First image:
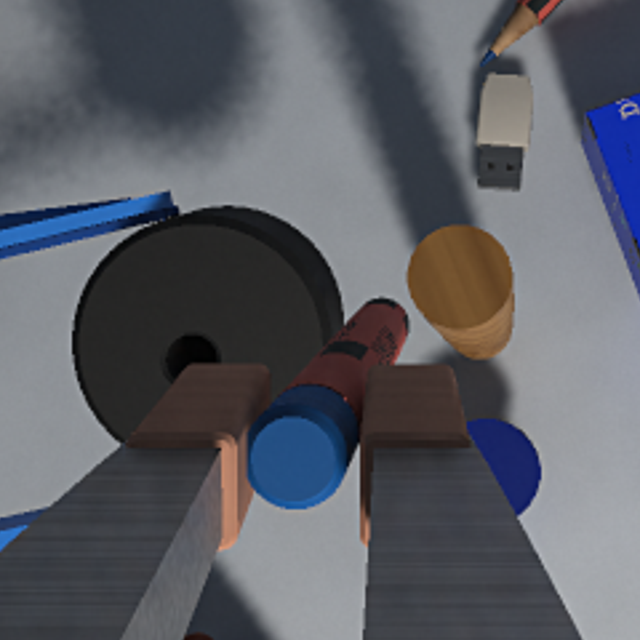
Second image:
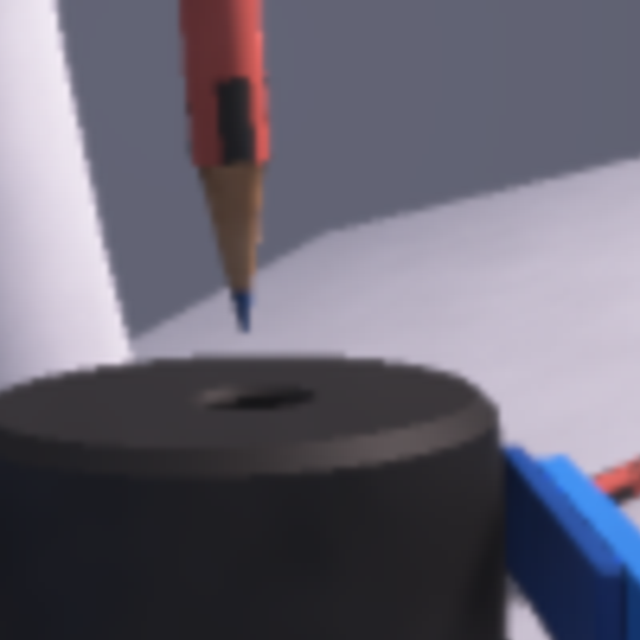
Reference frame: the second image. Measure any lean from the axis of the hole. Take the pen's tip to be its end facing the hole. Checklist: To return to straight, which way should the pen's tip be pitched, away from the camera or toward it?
The tip should be pitched 1.8° toward the camera.
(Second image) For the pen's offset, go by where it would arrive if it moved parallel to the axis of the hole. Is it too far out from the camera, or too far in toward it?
Too far out from the camera, 39.3 mm.
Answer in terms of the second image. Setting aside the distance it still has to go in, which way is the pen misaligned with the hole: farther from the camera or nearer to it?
Farther
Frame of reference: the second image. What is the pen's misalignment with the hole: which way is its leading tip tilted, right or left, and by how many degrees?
Right, 2.4 degrees
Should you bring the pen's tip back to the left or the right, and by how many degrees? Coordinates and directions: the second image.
The left, 2.4°
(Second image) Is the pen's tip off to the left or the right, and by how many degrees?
The right, 2.4°
